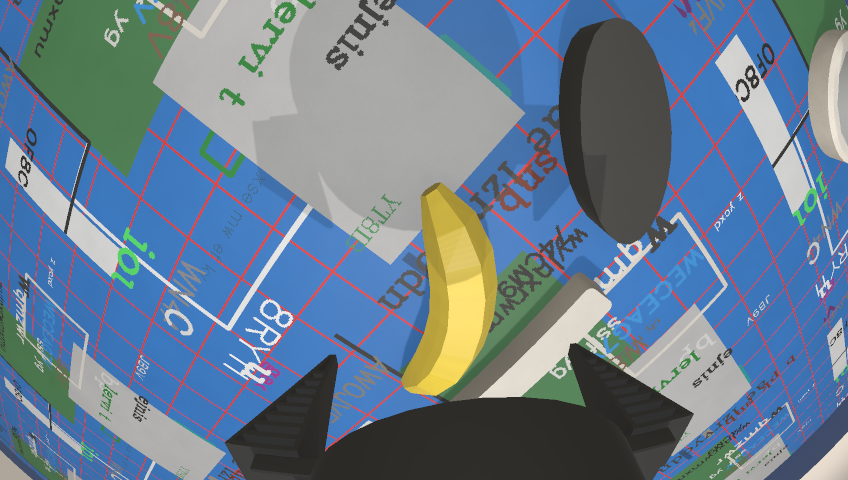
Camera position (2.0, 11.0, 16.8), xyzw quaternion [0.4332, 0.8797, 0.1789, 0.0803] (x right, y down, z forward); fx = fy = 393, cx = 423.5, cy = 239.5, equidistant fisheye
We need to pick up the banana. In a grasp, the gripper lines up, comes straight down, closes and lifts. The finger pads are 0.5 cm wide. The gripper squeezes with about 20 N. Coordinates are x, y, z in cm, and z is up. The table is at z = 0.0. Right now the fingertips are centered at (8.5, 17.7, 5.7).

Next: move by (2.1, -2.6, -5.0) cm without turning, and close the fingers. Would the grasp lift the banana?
No
